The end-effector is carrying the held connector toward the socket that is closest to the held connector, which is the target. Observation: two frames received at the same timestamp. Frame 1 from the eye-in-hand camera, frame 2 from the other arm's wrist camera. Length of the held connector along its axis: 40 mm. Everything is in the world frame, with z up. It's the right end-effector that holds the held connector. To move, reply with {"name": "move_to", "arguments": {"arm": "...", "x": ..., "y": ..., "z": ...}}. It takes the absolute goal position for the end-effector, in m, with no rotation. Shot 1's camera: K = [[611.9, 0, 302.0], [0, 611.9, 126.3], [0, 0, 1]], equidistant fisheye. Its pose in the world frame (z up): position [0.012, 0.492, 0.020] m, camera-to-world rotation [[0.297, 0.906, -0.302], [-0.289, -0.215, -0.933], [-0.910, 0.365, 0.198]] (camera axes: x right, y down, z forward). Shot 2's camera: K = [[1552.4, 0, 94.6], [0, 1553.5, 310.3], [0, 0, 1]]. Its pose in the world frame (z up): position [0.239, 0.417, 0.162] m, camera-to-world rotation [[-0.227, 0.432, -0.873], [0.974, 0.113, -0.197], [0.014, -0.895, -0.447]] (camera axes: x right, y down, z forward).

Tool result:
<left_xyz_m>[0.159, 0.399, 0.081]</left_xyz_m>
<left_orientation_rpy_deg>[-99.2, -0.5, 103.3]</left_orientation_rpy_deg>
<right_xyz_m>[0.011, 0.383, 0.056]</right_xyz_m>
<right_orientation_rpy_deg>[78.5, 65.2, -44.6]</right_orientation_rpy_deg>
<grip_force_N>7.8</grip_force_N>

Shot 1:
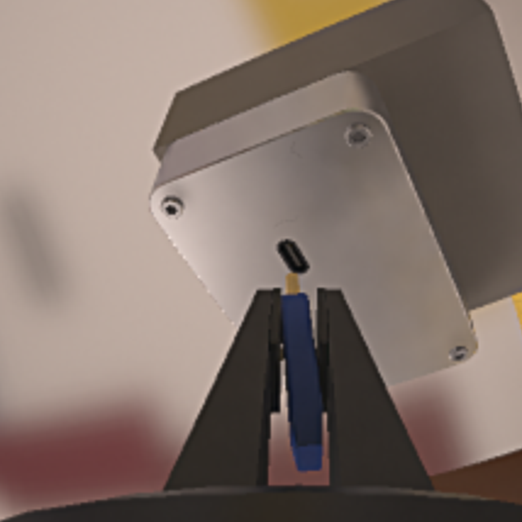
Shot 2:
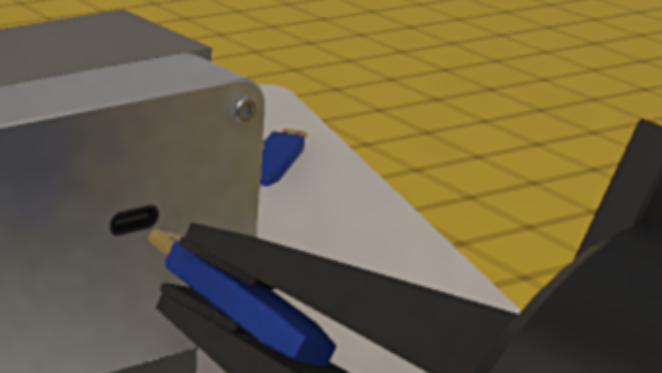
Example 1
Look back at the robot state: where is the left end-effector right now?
[0.159, 0.399, 0.081]
